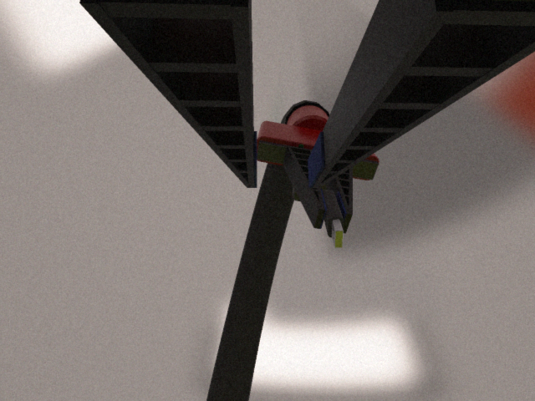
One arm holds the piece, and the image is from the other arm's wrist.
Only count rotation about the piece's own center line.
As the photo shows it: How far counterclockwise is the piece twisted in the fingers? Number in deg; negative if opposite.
14
